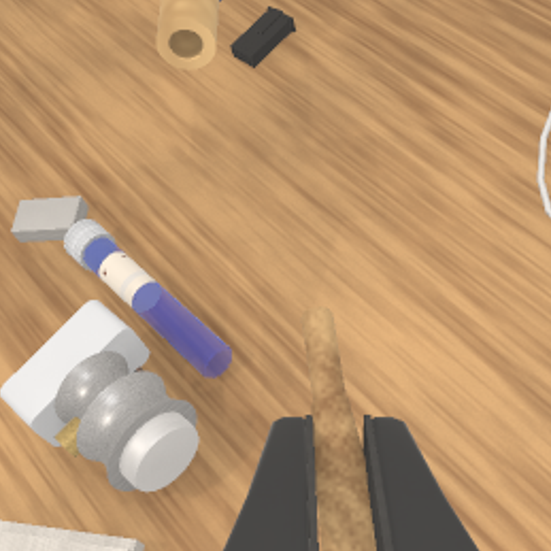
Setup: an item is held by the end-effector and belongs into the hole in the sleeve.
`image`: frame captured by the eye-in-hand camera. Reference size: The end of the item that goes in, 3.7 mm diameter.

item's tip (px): x=316, y=311
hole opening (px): x=186, y=45
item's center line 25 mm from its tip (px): x=350, y=533
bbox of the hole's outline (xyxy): [169, 30, 203, 59]
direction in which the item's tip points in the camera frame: [-0.13, -0.96, 0.25]
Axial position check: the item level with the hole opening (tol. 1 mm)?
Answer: no
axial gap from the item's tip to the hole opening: 29.3 mm
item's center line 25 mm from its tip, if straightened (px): x=319, y=522
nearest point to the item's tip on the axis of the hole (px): x=167, y=242
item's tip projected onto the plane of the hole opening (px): x=313, y=123
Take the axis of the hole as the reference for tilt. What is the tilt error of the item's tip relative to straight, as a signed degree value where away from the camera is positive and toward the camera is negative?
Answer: -14°
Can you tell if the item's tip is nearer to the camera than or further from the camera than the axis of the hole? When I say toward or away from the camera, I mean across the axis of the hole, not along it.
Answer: further
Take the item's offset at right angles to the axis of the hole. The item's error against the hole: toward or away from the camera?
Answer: Away
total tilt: 17°
